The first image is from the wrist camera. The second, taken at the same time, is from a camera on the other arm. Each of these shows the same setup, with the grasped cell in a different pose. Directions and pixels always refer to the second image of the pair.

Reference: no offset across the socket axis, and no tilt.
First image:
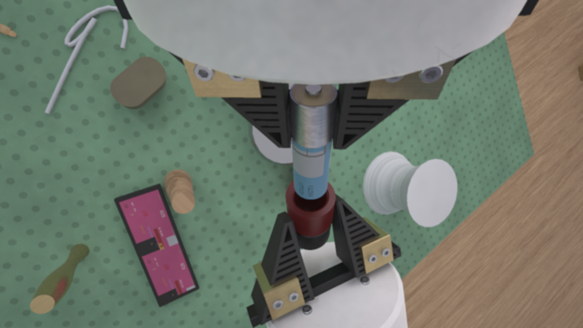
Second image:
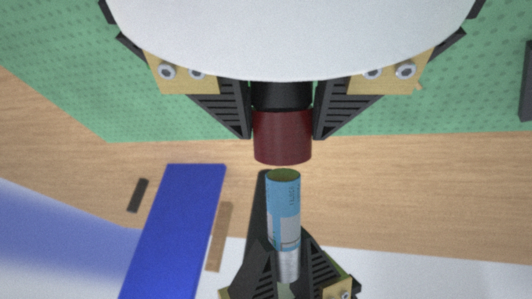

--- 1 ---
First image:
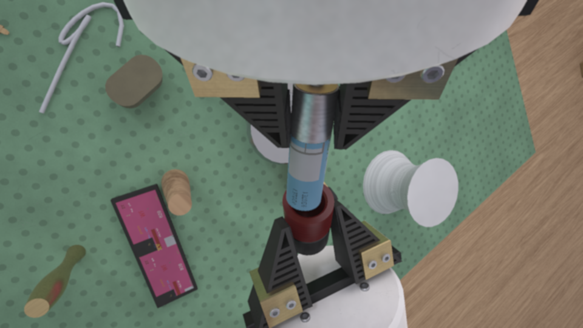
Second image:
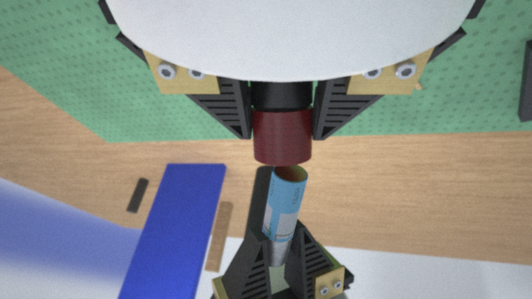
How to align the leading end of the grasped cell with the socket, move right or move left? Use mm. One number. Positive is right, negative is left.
-3.0
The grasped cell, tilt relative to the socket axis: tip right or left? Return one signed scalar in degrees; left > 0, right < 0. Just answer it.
-10
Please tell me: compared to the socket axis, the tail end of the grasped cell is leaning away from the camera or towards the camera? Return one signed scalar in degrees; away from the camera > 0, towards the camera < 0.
+10

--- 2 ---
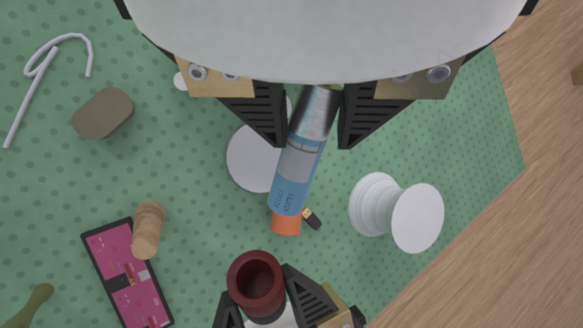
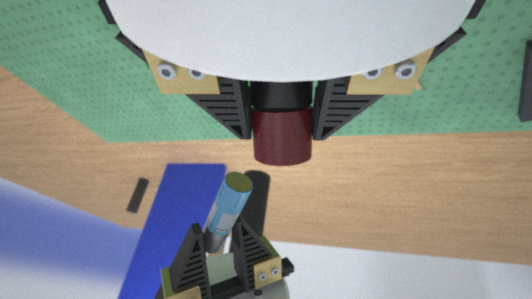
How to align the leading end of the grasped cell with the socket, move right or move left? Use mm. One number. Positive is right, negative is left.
+19.4
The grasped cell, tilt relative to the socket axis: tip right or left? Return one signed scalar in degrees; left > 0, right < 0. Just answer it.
-24
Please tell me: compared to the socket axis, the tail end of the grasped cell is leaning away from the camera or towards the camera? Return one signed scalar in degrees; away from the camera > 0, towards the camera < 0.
+17

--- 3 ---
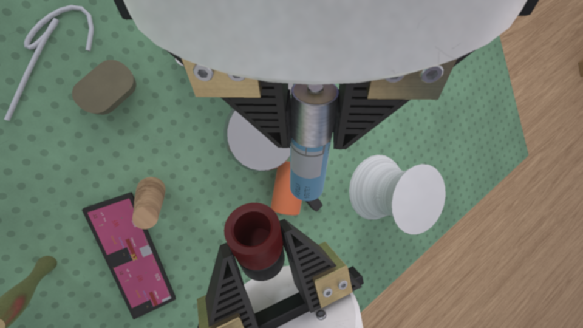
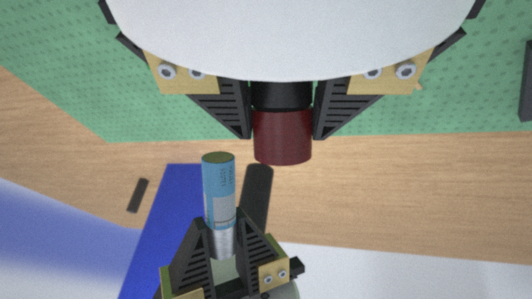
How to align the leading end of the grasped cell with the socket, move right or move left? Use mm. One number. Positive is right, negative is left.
+26.5
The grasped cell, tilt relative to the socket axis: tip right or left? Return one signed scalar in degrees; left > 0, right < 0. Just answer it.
-3
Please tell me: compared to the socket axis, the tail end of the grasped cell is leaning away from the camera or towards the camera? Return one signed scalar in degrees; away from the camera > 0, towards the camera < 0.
+2
